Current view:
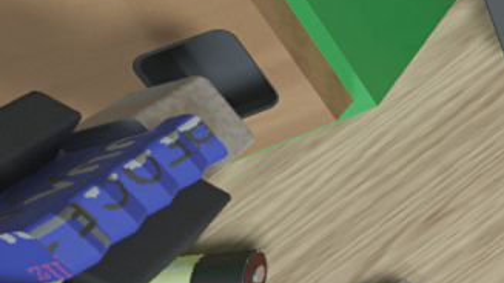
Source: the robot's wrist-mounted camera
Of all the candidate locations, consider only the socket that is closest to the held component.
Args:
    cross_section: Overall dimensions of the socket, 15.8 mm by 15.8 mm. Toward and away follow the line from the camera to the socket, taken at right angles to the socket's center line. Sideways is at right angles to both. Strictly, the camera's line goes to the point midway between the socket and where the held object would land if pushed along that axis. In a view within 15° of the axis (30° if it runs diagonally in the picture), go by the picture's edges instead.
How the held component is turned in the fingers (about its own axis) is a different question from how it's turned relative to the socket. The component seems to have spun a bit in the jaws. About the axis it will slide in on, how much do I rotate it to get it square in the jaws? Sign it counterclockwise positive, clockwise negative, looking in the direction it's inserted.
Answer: 28.4°
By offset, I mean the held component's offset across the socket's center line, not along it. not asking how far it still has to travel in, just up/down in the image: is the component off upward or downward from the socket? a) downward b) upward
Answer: a
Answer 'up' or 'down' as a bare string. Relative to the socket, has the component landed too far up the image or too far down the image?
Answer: down
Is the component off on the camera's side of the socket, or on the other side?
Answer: the camera's side
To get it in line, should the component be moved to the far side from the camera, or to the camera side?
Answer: To the far side from the camera, 3.1 mm.
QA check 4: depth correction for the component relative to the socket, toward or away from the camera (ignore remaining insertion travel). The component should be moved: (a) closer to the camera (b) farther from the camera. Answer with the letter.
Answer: b
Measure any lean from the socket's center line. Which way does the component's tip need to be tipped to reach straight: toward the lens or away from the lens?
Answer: Away from the lens, by 17.7°.
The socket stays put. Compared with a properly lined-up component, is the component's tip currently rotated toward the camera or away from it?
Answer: The tip is rotated 17.7° toward the camera.
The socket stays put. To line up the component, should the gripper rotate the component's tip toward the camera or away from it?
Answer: Rotate the tip 17.7° away from the camera.
